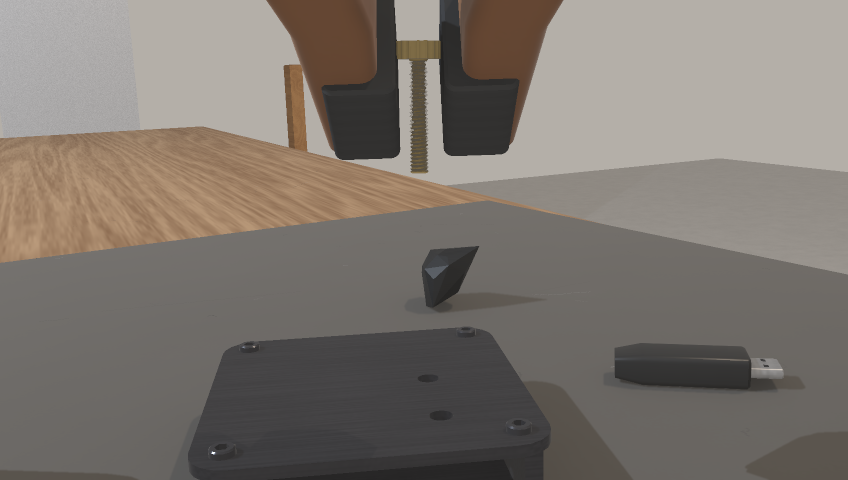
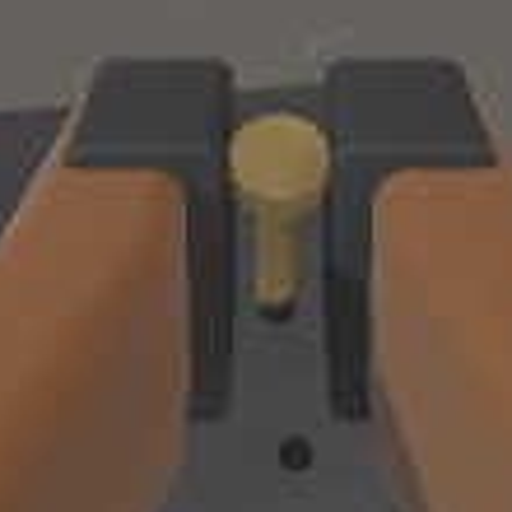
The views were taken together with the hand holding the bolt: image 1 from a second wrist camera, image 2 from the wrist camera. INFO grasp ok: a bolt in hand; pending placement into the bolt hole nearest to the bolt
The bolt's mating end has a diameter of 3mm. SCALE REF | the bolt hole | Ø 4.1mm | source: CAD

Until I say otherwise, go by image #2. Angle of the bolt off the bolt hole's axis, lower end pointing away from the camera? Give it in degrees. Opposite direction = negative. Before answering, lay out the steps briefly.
Lower end at (272, 290)
20 mm back along its center line: (279, 159)
If it were straight, that would be at (271, 159)
The difference has a component of 0.4 px away from the camera
At about 12.29 px/mm, that's 0.4 / 12.29 = 0.0 mm
Its top leans asin(0.0 / 20) = 0° that way
Final answer: 0
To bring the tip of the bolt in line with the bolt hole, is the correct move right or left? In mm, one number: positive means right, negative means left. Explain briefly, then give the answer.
Lower end at (272, 290), bolt hole at (295, 453)
Gap along the axis ≈ 41.8 mm
Pushed straight in, it lands at (274, 465)
Its miss has a component of 21.1 px left
Scale that way ≈ 9.36 px/mm
Offset = 21.1 / 9.36 = 2.3 mm
Final answer: 2.3
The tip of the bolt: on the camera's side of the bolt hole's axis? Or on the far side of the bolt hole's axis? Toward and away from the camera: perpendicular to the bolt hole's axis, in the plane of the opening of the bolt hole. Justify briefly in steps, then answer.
Image #2: lower end at (272, 290), bolt hole at (295, 453)
Image #1: lower end at (419, 172), bolt hole at (441, 415)
Let g be the gap along the axis, d the offset away from image #2's camera, and s the offset to the right in image #2
s ≈ -2.3 mm
In image #2 it looks 13.2 mm out along the axis: 0.35 g + 0.94 d + 0.02 s = 13.2
In image #1 it looks 37.8 mm out along the axis: 0.92 g + 0.4 d = 37.8
Solving: g = 41.7 mm, d = -1.4 mm
Final answer: Camera's side
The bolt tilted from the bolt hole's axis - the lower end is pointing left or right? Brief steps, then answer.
Lower end at (272, 290)
20 mm back along its center line: (279, 159)
If it were straight, that would be at (271, 159)
The difference has a component of 7.8 px right
At about 14.5 px/mm, that's 7.8 / 14.5 = 0.5 mm
Its top leans asin(0.5 / 20) = 1° that way, so its lower end points left
Final answer: Left
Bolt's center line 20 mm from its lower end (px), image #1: (418, 43)
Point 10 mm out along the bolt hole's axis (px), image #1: (439, 359)
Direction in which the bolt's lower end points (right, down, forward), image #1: [0.01, 0.98, 0.20]
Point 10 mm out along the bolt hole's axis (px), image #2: (296, 419)
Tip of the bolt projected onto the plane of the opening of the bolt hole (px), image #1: (427, 419)
